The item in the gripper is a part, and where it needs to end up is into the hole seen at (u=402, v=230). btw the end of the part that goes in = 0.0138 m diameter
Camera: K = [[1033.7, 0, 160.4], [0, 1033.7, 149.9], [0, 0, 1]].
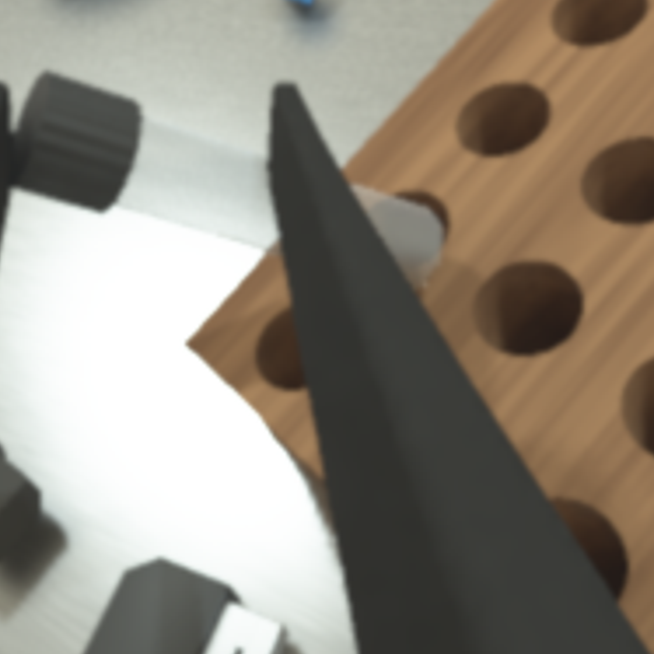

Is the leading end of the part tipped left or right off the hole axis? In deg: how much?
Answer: right, 32.4 deg
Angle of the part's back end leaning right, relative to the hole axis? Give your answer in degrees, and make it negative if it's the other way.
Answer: -32.4
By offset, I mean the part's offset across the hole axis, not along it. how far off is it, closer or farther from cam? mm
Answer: closer, 9.3 mm
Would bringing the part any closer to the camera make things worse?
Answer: Yes
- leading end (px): (418, 251)
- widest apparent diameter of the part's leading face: 77 px
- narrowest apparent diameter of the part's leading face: 45 px
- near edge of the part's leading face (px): (431, 277)
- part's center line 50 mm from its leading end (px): (134, 162)
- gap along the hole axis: 5.0 mm
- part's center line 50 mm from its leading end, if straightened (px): (286, 51)
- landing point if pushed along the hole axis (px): (428, 267)
